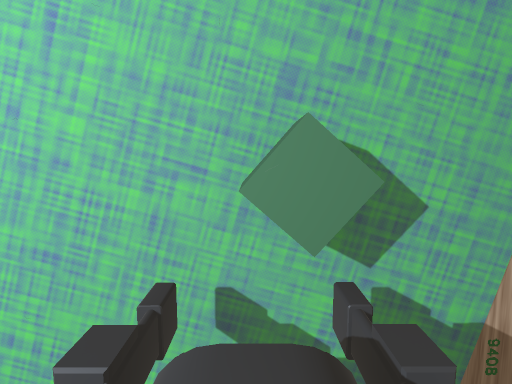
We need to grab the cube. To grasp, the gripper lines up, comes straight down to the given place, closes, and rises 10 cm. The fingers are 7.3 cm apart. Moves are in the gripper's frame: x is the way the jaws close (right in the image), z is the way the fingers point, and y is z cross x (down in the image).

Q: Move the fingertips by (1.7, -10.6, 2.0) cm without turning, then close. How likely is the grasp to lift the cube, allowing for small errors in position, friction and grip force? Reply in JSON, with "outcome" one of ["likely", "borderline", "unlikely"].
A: {"outcome": "unlikely"}

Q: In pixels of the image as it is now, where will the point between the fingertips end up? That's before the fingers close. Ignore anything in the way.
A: (289, 82)

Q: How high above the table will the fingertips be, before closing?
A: 1.1 cm
